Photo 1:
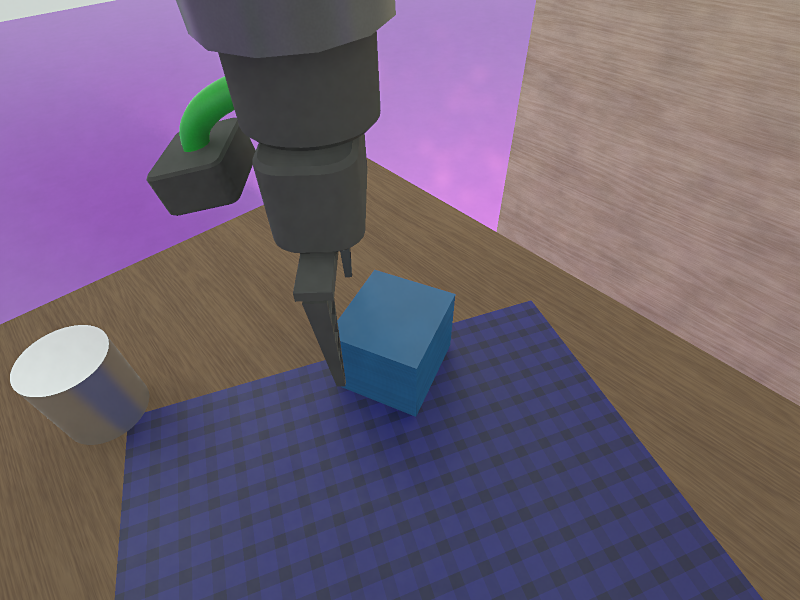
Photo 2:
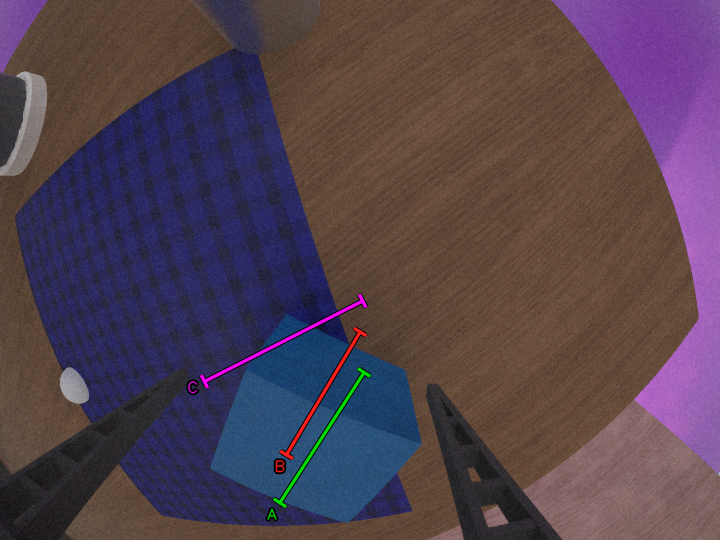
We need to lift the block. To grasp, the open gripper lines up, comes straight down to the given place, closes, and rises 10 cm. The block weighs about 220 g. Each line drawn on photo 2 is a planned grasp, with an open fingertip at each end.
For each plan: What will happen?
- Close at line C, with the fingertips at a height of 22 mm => It slips out as the fingers close.
